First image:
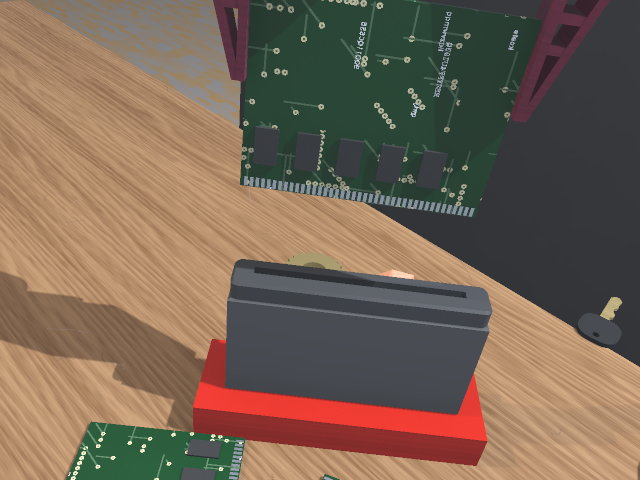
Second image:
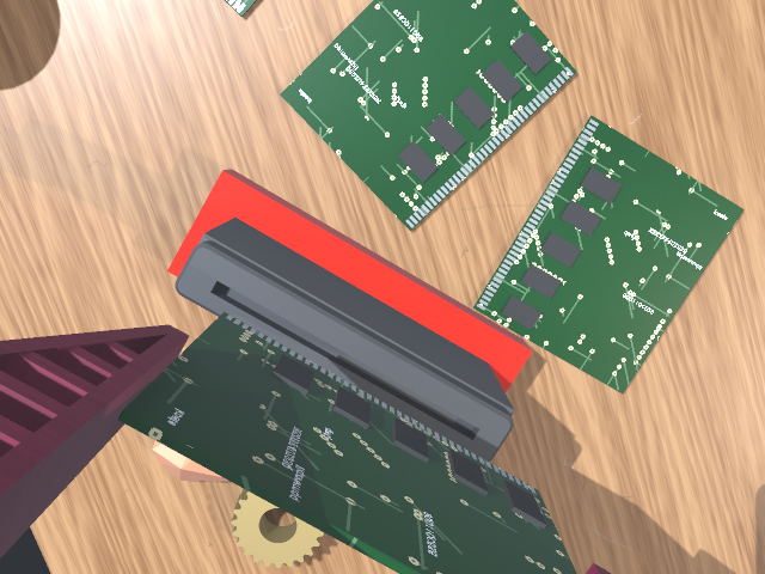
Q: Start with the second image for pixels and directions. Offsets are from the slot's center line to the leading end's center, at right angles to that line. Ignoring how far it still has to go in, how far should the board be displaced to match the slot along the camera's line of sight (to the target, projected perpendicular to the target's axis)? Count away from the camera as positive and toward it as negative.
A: +1.7 mm

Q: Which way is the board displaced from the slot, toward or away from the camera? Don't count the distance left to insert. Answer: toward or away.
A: toward

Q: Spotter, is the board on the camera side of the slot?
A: Yes

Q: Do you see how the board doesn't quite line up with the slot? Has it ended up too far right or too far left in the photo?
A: It's ended up too far right.

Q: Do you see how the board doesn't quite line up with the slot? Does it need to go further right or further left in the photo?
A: It needs to go further left.

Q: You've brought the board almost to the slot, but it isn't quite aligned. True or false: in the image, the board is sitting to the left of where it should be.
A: False
